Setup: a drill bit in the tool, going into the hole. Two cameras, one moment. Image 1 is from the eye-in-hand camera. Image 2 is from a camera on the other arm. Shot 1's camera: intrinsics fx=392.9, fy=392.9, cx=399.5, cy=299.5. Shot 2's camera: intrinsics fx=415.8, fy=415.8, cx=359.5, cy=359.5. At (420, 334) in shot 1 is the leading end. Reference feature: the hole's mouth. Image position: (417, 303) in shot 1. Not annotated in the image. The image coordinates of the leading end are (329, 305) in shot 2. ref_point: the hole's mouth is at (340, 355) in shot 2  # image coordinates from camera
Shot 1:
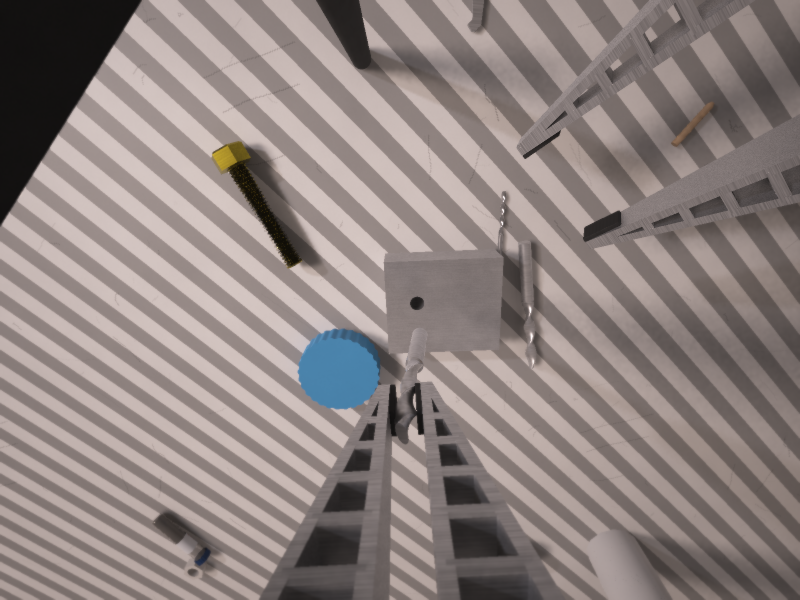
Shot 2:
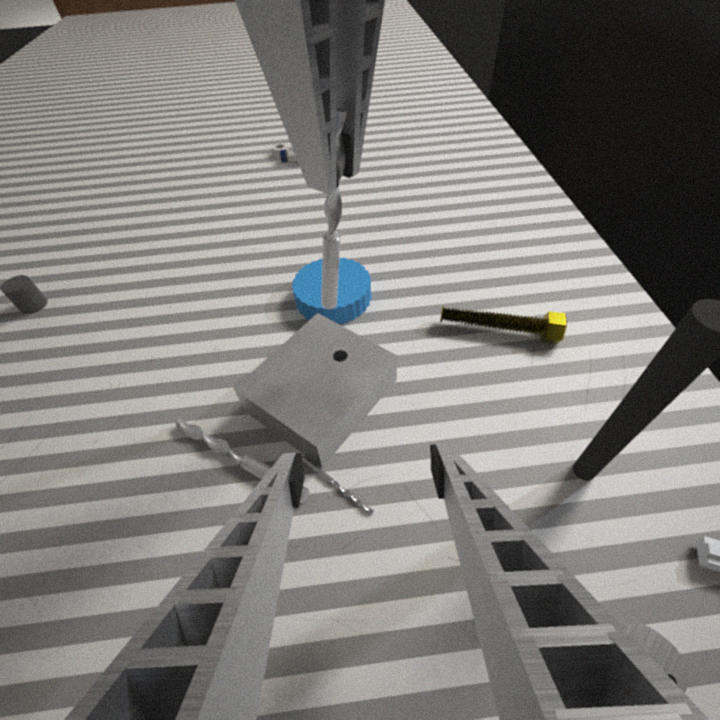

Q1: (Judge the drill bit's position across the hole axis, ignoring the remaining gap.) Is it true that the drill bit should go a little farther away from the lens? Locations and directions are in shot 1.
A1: No
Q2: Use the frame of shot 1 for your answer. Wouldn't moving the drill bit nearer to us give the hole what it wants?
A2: Yes
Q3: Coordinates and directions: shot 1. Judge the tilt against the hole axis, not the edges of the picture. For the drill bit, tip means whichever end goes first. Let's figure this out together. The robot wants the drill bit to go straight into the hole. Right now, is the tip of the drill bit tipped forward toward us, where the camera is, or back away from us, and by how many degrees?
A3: Back away from us, 5 degrees.
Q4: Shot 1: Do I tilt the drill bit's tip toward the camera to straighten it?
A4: Yes.
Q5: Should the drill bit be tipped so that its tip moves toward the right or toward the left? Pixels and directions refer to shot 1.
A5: Its tip should move toward the left.
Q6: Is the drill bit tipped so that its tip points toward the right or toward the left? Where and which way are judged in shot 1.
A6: Its tip points toward the right.
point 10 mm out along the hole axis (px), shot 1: (417, 309)
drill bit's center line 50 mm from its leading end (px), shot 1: (412, 374)
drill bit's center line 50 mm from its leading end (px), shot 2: (332, 218)
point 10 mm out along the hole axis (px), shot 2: (338, 344)
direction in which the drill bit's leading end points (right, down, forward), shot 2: [-0.09, 0.65, 0.75]
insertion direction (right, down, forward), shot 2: [0.04, 0.63, 0.78]
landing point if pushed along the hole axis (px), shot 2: (335, 353)
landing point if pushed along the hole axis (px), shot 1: (417, 308)
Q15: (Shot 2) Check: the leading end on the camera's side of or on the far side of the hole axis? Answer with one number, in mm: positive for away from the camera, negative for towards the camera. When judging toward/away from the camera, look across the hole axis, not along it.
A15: +2.5
